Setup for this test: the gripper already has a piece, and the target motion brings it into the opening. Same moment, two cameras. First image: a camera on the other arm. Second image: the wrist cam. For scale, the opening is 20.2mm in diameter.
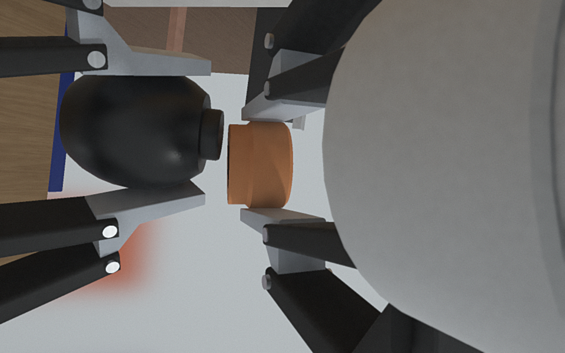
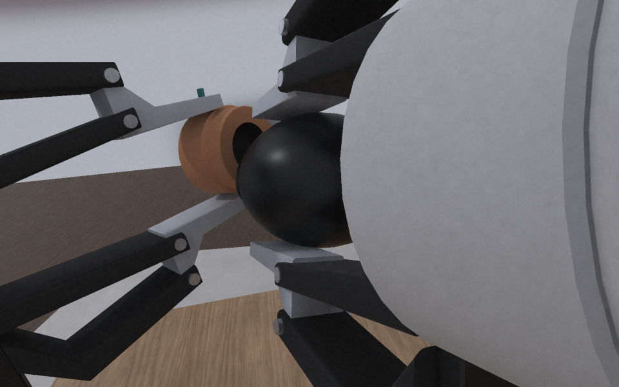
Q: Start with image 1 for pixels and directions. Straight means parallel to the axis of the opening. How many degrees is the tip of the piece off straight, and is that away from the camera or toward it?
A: 7°, toward the camera

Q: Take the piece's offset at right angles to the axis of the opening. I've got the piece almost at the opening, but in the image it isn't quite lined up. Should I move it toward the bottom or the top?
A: bottom

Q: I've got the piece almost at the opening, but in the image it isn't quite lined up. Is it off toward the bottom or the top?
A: top

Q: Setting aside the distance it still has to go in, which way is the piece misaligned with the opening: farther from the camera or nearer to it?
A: Nearer

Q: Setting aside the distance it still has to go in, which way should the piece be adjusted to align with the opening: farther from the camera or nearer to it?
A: Farther

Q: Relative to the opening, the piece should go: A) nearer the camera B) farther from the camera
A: B

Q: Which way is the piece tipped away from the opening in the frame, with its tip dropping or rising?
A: dropping

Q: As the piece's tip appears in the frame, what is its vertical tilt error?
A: Tip tilted down
